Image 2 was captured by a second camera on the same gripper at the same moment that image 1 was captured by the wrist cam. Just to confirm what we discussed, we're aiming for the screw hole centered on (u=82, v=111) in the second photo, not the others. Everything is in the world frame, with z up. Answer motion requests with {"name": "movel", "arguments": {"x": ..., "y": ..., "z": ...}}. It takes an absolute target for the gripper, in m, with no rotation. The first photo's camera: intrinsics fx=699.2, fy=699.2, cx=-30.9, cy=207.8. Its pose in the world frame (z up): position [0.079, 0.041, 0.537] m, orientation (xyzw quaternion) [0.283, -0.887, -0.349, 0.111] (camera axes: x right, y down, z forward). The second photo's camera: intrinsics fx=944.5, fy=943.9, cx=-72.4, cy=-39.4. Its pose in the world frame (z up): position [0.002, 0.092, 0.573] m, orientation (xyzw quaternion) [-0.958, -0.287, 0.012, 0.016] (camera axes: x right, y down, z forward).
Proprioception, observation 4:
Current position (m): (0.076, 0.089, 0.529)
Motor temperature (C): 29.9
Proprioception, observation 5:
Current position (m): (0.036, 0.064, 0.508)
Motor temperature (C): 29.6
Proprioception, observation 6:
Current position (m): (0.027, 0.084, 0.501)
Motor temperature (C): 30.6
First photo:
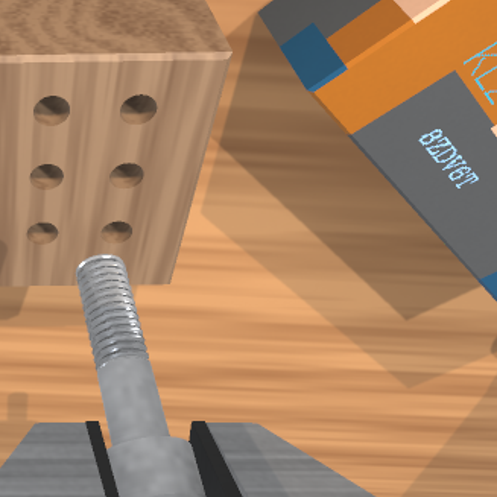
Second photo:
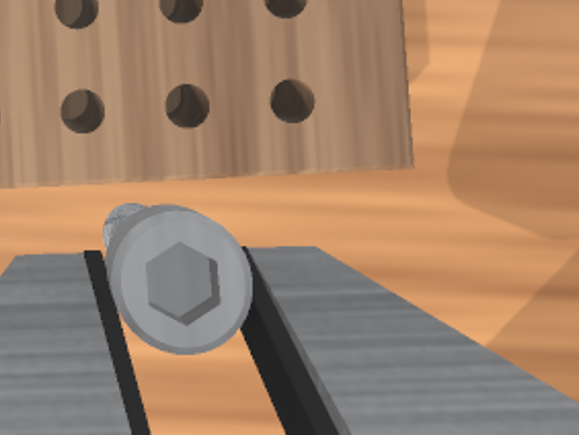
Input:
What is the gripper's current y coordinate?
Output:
0.084 m

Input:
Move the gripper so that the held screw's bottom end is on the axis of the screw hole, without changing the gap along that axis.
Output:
{"name": "movel", "arguments": {"x": 0.025, "y": 0.090, "z": 0.501}}

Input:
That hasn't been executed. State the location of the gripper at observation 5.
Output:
(0.036, 0.064, 0.508)
